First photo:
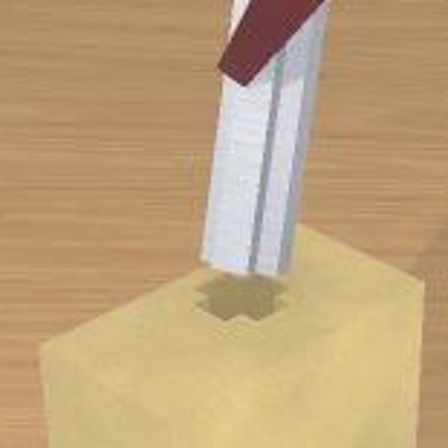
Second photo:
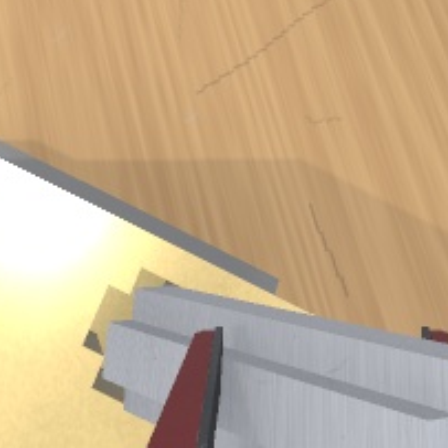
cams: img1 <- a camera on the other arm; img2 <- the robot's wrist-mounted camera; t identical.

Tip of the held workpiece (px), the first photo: [245, 266]
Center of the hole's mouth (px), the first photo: [241, 296]
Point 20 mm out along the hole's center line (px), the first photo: [239, 206]
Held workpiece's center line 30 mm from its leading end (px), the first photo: [266, 113]
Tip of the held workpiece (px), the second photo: [148, 345]
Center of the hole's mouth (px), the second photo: [140, 336]
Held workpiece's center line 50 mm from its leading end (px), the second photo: [313, 399]
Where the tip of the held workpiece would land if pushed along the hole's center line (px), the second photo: [145, 339]
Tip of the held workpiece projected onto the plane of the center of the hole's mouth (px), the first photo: [245, 294]

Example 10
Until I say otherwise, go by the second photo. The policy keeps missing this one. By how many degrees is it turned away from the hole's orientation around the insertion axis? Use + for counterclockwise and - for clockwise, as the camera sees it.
21.7°

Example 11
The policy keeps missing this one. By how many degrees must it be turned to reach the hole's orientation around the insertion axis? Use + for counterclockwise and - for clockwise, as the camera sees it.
-21.7°

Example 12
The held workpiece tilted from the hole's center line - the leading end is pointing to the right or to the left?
Left

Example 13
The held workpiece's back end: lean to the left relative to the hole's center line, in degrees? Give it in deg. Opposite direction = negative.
-20.3

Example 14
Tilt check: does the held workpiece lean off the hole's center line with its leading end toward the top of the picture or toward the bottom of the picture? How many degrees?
Up, 0.6°

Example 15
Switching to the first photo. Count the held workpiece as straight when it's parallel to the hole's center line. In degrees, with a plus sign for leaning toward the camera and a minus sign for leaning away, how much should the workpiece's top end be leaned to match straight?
+18.4°
